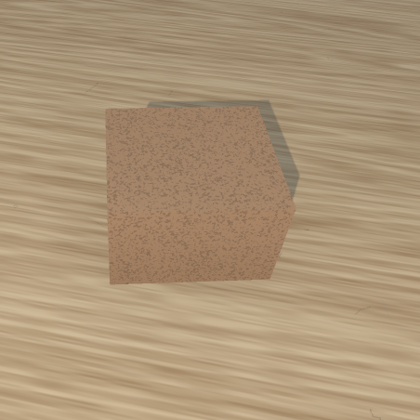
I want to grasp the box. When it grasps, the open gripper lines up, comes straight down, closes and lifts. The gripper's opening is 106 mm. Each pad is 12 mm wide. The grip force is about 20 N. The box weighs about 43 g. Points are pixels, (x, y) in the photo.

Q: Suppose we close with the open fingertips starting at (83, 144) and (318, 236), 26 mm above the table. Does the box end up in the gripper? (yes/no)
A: yes
